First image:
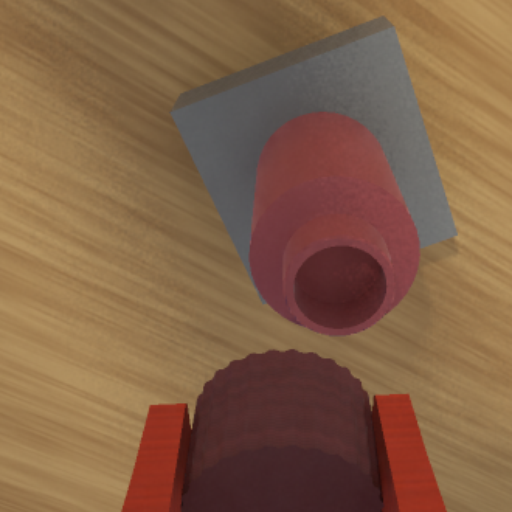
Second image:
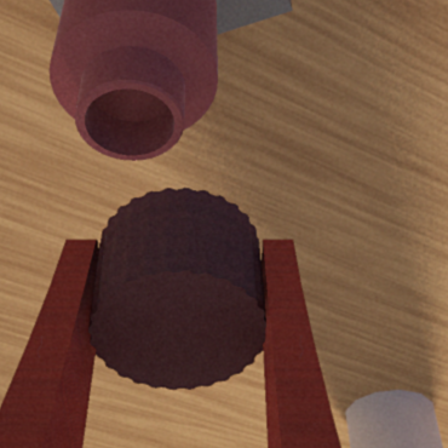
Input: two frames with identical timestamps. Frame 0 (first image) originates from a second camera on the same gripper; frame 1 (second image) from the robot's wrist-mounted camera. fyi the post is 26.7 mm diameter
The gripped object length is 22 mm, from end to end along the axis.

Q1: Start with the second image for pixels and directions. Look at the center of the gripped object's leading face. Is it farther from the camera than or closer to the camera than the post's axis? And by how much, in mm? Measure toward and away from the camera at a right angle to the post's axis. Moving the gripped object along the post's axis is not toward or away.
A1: 5 mm closer
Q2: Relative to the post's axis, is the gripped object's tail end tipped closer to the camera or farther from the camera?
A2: closer
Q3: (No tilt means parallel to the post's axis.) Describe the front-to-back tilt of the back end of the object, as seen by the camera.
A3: Leaning toward the camera
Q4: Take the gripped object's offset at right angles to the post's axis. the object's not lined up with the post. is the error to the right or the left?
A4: to the right
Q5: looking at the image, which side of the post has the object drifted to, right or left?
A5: right
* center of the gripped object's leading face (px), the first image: (284, 416)
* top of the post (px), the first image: (340, 288)
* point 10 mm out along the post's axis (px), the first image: (343, 309)
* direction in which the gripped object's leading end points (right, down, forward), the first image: [-0.07, -0.58, 0.81]
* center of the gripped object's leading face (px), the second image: (179, 248)
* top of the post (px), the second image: (129, 123)
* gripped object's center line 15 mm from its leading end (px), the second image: (179, 305)
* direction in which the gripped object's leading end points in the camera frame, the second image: [-0.03, -0.58, 0.82]
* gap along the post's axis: 42 mm
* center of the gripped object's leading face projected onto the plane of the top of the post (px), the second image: (183, 110)
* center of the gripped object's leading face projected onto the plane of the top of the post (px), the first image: (283, 305)
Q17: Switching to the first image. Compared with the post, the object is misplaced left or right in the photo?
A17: Left
